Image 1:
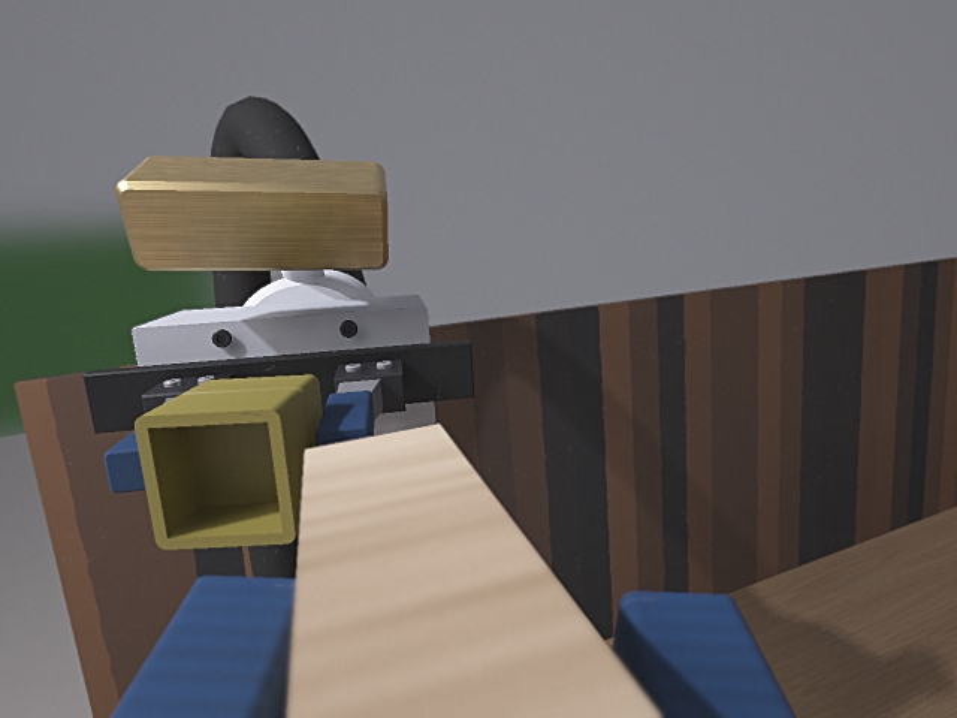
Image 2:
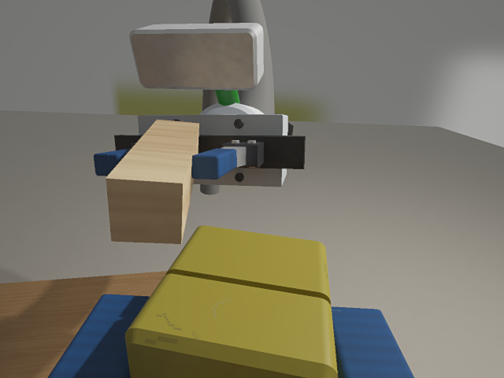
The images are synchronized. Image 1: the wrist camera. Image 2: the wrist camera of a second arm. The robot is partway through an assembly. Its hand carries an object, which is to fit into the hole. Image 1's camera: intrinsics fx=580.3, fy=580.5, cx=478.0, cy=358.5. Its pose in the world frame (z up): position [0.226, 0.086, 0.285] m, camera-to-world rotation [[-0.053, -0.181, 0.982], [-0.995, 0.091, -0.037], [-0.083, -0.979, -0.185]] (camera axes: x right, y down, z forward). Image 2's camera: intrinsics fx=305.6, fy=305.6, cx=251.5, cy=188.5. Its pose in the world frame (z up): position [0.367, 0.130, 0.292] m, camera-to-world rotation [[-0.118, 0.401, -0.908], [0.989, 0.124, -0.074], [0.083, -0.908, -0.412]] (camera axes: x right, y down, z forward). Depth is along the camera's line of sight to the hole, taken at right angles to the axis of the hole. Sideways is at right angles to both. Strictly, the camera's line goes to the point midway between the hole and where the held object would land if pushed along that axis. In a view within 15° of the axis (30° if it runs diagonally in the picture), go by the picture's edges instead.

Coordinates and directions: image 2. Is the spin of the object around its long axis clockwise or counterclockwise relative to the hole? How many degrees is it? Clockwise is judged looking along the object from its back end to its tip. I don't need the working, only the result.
counterclockwise, 3°

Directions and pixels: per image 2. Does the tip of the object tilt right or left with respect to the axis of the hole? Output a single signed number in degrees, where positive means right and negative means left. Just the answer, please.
14

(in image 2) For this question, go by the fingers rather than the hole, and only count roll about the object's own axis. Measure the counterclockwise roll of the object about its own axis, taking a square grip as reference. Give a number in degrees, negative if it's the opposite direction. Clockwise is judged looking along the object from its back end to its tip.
9
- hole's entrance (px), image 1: (216, 481)
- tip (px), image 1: (383, 498)
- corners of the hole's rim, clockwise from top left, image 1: (147, 428), (267, 421), (282, 532), (167, 538)
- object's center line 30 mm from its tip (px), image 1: (420, 628)
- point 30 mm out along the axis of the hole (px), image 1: (104, 587)
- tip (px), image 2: (146, 213)
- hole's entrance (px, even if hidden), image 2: (255, 286)
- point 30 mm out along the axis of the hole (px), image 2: (271, 216)
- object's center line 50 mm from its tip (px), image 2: (172, 152)
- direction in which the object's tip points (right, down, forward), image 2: [0.10, 0.42, -0.90]
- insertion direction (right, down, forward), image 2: [-0.17, 0.37, -0.91]
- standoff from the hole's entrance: 1.67 cm
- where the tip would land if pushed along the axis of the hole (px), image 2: (106, 249)
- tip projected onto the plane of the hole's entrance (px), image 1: (399, 453)
